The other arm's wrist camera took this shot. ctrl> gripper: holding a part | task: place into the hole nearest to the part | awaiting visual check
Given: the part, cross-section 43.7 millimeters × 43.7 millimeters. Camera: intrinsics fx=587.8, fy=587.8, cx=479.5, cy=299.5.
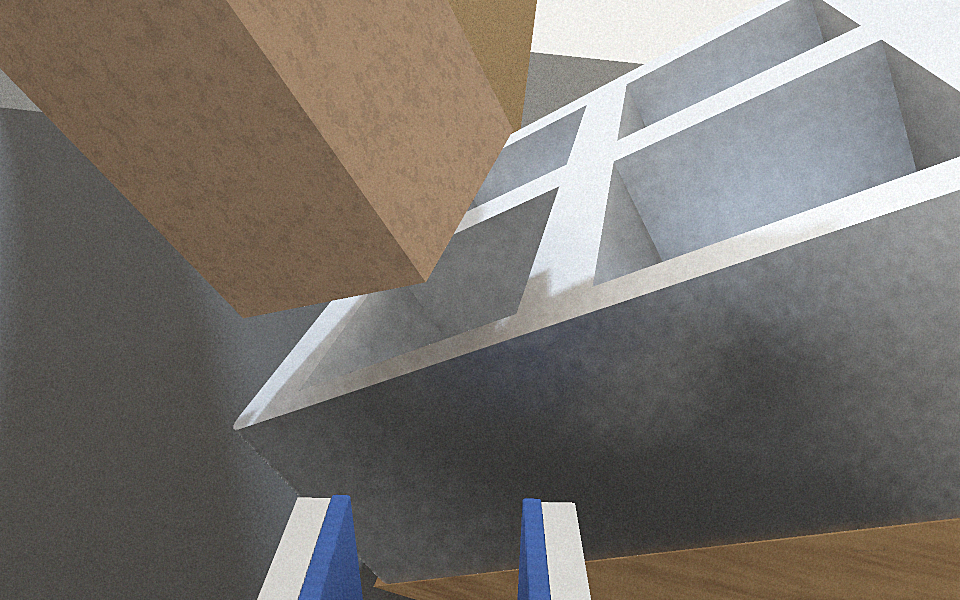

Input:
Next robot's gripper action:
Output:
Swing the part's tail end 9 degrees to the far side, pivoting on its tip. Roll it 10 degrees counterclockwise, as seen from its tail end. Move the part 2.5 mm right and 4.0 mm to the near side. Then guide it straight in.
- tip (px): [380, 222]
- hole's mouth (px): [437, 281]
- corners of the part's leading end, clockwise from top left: [353, 185], [513, 130], [425, 282], [243, 318]
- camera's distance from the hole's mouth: 11.3 cm
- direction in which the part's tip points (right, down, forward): [0.47, 0.71, 0.52]
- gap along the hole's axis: 14.7 mm
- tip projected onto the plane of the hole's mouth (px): [423, 283]
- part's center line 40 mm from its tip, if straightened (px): [239, 19]
